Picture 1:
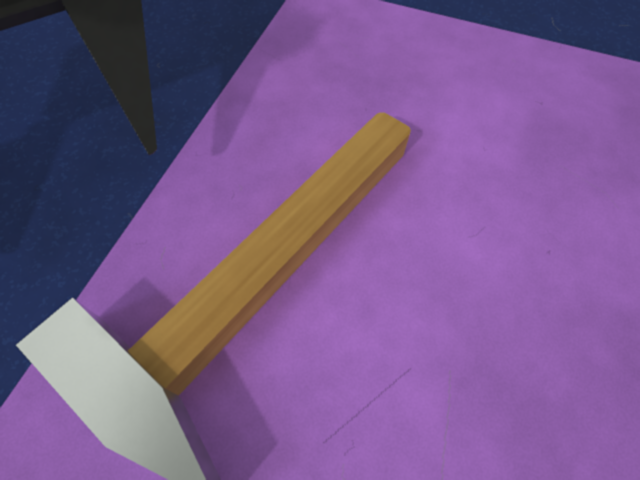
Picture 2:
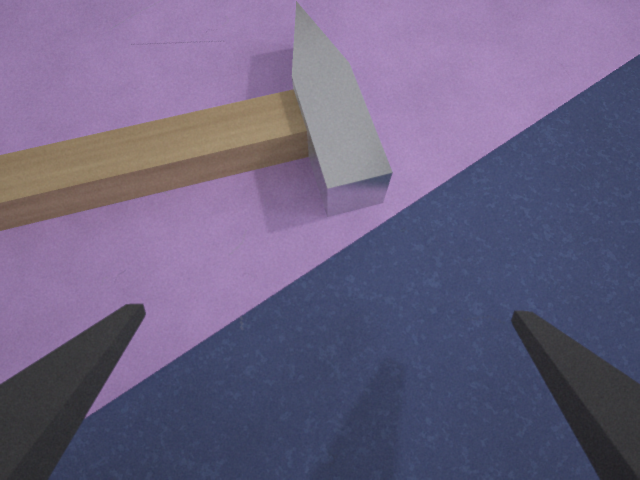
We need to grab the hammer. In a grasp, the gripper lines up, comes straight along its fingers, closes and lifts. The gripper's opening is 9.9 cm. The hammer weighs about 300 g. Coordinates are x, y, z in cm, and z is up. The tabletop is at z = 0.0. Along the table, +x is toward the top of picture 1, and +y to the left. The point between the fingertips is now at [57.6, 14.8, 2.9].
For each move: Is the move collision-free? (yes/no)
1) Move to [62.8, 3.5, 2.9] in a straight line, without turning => yes
